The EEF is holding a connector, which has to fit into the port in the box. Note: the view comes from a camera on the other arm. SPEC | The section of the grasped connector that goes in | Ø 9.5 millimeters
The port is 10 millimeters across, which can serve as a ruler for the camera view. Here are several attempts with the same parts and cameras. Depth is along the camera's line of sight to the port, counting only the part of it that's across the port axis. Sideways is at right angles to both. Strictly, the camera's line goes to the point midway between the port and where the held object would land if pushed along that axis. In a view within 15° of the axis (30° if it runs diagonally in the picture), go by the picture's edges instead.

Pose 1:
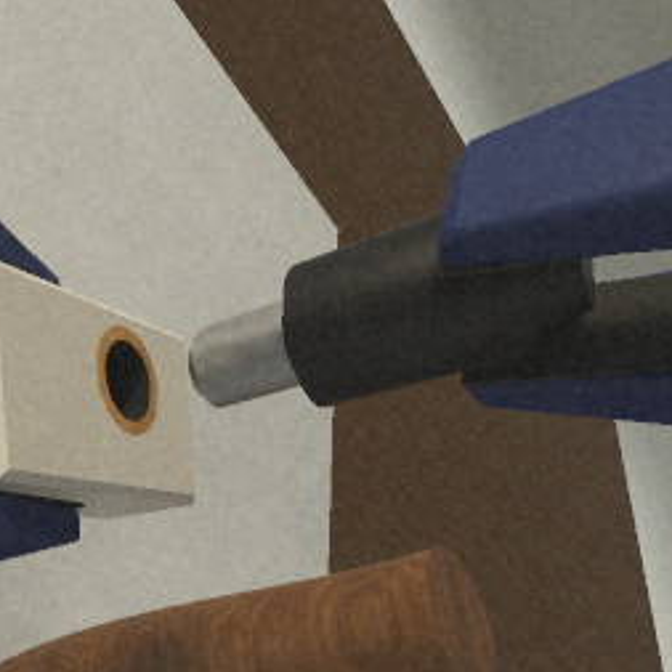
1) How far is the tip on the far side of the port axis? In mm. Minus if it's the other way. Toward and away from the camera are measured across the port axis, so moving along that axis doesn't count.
1.3
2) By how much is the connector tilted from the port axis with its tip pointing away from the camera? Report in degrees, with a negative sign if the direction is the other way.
-1
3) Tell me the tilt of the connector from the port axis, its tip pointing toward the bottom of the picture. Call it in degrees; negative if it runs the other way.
2
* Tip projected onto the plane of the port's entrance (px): [136, 389]

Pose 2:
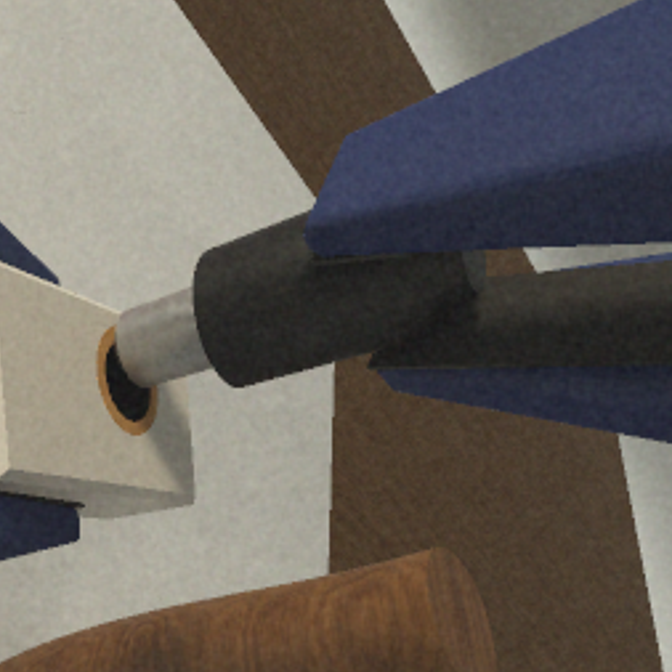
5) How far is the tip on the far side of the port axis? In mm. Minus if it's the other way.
1.5
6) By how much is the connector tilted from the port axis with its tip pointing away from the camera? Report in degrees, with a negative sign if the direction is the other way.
0
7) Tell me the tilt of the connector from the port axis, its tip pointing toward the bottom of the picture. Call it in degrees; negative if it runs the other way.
1
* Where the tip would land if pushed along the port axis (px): [127, 352]

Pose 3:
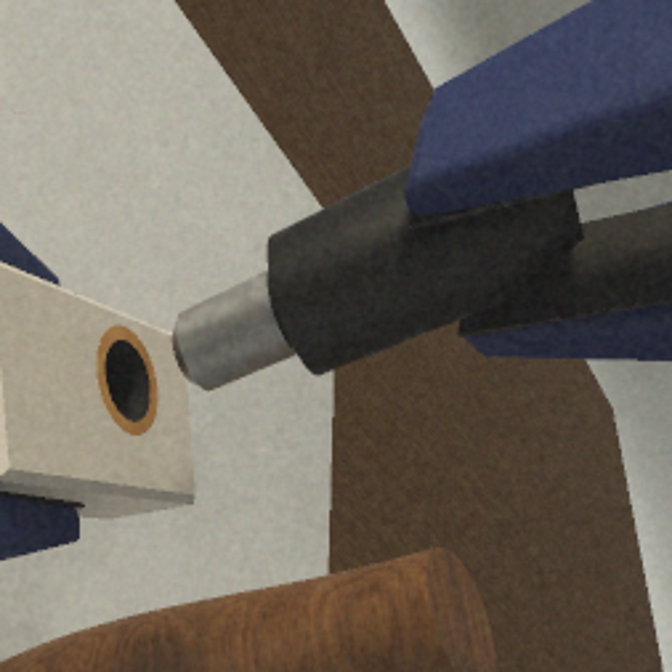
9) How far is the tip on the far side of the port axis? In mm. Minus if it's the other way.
-1.3
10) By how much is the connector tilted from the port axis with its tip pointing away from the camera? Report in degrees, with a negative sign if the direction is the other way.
-7
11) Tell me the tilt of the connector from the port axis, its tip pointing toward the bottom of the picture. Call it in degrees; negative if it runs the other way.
7
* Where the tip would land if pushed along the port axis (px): [121, 374]

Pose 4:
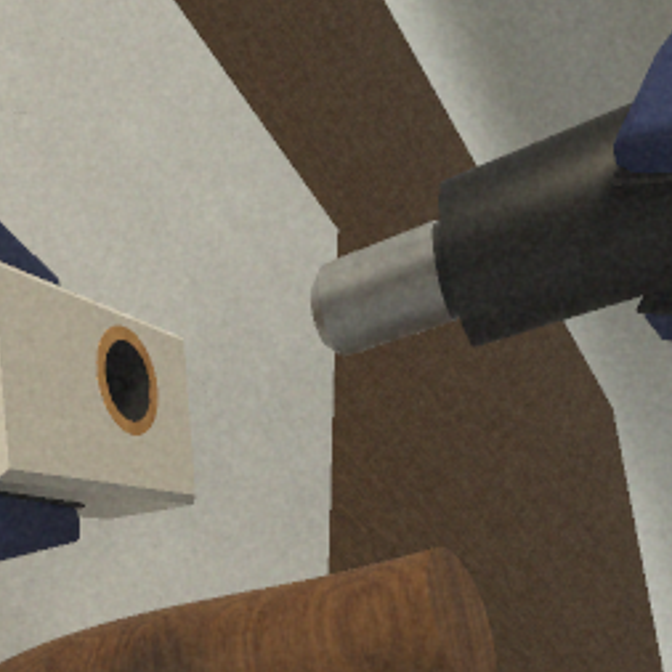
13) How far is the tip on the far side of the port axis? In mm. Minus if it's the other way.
-1.9
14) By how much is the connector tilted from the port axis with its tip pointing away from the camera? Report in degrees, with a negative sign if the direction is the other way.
-4
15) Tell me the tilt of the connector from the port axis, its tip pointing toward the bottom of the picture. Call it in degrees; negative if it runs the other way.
3
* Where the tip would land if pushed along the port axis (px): [118, 374]
